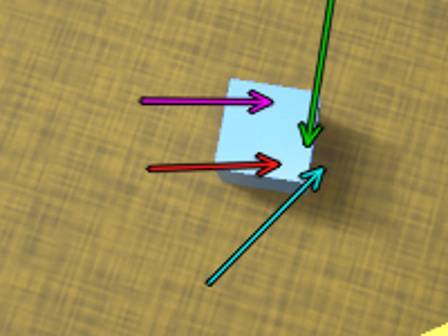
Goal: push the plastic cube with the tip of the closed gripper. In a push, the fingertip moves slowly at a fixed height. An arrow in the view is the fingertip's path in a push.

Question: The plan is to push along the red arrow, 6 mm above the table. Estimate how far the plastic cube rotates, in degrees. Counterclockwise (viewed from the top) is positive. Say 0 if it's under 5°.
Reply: 42
